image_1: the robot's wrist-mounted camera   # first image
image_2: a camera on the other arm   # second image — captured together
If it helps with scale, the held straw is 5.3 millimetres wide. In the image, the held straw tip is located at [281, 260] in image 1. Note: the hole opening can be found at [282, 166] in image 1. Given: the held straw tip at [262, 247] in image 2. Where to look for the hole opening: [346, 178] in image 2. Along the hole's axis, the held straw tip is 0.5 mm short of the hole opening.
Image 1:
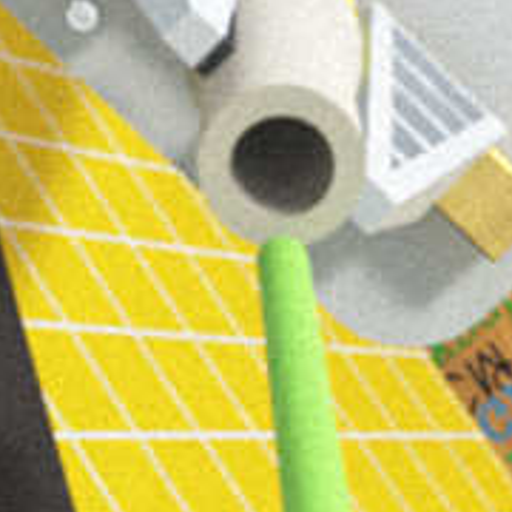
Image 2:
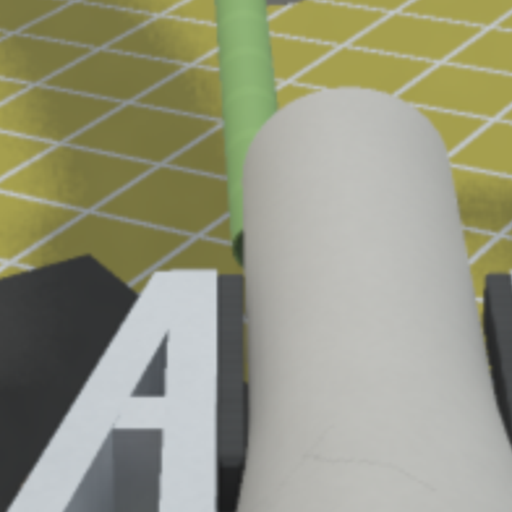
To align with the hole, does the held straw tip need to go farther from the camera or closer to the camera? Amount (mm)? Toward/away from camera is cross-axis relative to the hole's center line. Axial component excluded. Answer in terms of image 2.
6.5 mm closer
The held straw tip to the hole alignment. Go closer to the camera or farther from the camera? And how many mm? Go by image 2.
6.5 mm closer
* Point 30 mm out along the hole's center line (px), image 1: [289, 246]
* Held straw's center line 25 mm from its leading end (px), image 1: [292, 339]
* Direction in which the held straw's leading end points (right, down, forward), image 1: [-0.01, -0.29, 0.96]
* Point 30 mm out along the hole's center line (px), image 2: [328, 14]
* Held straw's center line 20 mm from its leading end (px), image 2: [252, 129]
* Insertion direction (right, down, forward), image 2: [0.01, 0.43, -0.90]
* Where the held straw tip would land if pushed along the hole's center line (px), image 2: [263, 251]
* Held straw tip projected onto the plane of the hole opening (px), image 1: [281, 259]
